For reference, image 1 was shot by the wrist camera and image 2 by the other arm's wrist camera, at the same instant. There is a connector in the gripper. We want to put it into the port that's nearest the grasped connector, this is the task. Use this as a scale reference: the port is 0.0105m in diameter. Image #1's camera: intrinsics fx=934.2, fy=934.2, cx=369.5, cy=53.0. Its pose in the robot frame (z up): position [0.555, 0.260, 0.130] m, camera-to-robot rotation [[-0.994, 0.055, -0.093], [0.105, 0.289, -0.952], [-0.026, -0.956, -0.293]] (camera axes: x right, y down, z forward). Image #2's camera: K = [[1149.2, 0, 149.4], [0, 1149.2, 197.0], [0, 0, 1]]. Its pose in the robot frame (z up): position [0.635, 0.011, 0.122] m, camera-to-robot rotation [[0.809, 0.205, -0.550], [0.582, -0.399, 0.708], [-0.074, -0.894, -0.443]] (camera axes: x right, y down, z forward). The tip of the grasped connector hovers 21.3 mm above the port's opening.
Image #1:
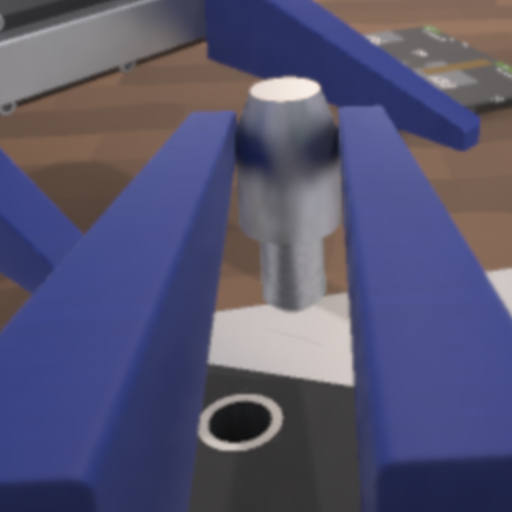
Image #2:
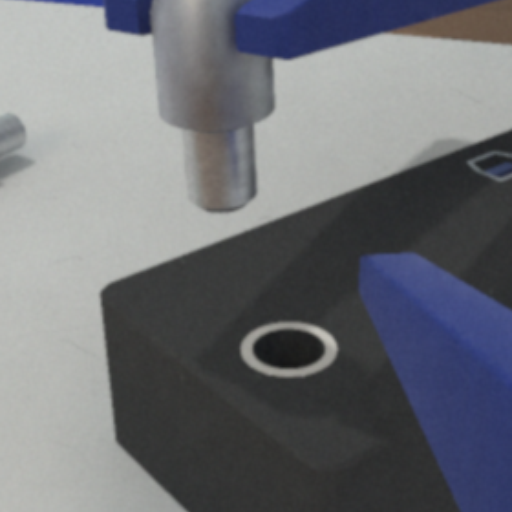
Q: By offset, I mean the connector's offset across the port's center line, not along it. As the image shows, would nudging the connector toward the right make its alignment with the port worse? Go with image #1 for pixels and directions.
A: Yes

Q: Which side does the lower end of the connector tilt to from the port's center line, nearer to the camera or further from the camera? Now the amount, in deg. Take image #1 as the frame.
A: 0.0°

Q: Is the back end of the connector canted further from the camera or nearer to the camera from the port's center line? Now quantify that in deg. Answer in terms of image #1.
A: 0.0°
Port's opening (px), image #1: (240, 421)
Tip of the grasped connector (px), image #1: (294, 300)
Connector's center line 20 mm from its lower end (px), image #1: (289, 183)
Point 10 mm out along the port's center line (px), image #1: (235, 368)
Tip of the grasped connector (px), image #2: (222, 202)
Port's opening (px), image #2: (288, 348)
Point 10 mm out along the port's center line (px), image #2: (287, 288)
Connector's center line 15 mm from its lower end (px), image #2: (216, 101)
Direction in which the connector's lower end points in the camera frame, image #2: [0.08, 0.90, 0.44]
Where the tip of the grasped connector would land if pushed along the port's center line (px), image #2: (229, 331)
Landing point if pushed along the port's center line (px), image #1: (300, 414)
